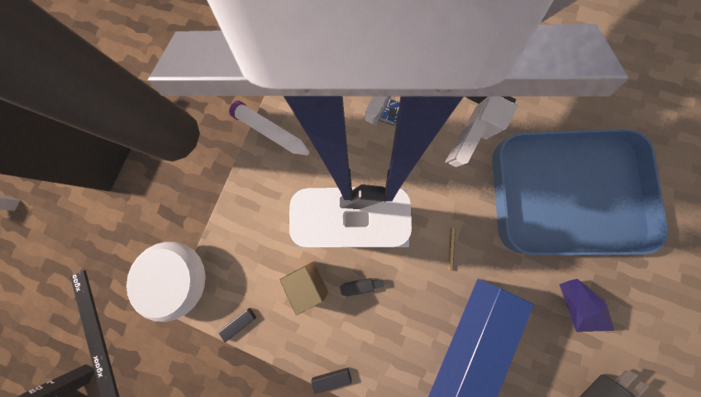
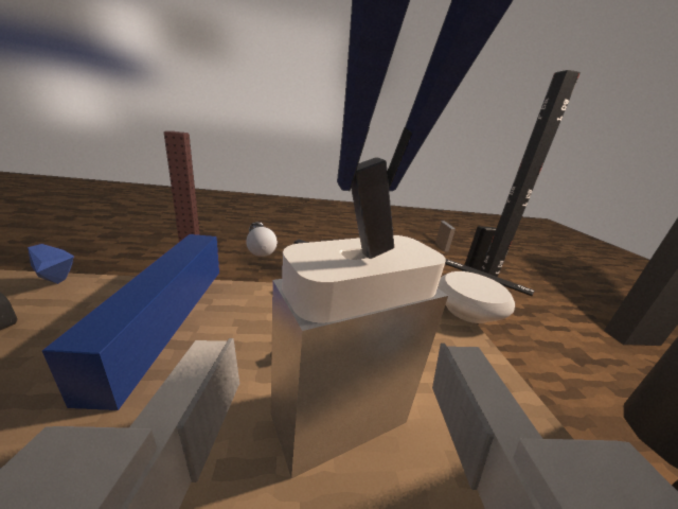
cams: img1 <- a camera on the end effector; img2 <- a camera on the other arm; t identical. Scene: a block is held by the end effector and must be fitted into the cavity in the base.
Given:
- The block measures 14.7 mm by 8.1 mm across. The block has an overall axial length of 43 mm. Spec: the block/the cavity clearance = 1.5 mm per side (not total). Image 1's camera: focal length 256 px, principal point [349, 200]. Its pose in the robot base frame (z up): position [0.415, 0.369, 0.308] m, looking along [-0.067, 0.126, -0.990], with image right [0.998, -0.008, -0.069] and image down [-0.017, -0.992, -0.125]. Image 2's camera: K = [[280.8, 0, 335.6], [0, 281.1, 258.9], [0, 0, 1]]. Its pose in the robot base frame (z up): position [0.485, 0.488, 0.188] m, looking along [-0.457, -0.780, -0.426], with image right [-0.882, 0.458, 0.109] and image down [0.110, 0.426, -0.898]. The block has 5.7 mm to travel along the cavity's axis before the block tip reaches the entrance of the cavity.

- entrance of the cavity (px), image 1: [356, 219]
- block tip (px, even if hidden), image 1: [349, 203]
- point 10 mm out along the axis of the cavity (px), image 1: [355, 218]
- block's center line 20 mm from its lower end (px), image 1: [359, 198]
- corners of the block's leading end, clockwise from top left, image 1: [340, 197], [359, 198], [359, 208], [340, 207]
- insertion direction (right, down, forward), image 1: [0.07, 0.12, 0.99]
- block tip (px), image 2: [378, 250]
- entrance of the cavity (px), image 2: [358, 253]
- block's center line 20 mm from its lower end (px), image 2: [373, 214]
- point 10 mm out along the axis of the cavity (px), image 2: [361, 235]
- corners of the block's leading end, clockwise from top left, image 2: [363, 253], [386, 242], [394, 248], [370, 259]
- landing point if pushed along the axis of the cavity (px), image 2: [376, 261]
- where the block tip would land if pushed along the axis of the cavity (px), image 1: [350, 203]
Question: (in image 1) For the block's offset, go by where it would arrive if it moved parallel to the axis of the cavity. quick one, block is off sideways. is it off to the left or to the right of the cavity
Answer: to the left
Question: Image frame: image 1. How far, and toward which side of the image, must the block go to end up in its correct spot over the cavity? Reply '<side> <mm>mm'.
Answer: right 4.1mm
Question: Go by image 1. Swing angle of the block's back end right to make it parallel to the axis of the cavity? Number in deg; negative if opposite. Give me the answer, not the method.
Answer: -20
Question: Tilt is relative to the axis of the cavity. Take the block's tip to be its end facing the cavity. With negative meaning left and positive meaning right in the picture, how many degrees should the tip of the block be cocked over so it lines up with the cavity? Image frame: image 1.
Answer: 20°
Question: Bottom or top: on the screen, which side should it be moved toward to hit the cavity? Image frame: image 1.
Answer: bottom
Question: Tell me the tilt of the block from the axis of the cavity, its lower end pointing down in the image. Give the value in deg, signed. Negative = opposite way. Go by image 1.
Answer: 1
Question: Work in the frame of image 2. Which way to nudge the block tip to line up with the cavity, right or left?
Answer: left
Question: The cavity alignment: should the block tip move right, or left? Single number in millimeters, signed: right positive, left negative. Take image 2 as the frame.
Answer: -9.6
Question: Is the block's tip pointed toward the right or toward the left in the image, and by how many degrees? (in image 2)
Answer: Toward the right, 16°
